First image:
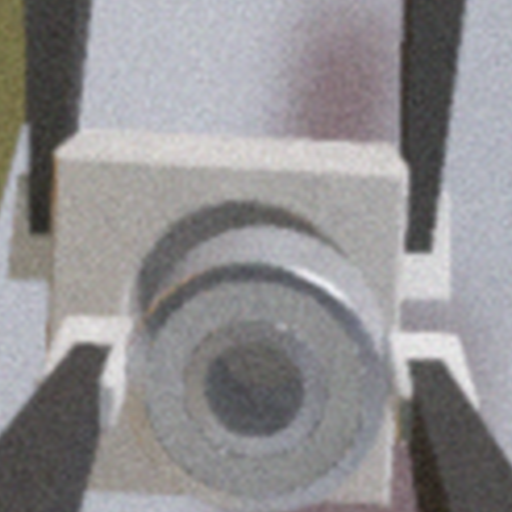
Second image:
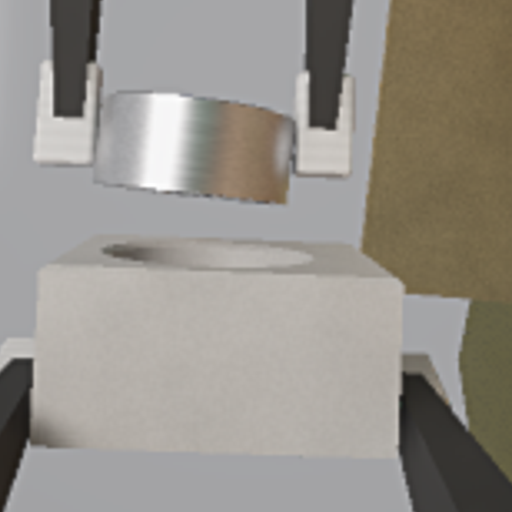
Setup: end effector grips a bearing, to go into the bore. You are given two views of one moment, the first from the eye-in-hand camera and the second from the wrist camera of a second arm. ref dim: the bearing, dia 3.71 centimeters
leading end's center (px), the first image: (264, 343)
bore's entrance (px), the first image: (241, 320)
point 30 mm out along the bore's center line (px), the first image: (233, 388)
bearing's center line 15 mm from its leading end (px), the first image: (255, 386)
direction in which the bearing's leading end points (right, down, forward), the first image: [0.06, -0.10, 0.99]
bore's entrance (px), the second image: (207, 253)
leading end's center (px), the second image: (189, 194)
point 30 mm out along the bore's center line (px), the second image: (215, 93)
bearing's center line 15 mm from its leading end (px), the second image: (199, 115)
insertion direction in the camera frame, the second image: [-0.04, 1.00, -0.06]
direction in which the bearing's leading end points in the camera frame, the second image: [-0.11, 0.98, -0.13]
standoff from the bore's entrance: 10.8 mm
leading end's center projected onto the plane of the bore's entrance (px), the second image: (187, 252)
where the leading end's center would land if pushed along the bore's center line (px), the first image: (265, 321)

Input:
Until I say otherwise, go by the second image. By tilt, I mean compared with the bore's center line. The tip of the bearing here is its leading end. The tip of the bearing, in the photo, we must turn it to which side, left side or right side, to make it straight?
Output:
right

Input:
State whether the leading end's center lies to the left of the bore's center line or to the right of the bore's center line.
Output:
left

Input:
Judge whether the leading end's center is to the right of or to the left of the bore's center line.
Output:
left

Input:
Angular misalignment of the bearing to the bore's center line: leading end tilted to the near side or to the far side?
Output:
near side

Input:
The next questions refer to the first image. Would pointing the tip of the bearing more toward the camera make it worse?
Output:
Yes

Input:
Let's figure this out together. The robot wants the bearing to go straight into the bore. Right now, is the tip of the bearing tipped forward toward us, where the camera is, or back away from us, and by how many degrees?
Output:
Forward toward us, 4.2 degrees.

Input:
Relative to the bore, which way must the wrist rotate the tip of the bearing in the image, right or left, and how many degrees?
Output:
Left, 4.1 degrees
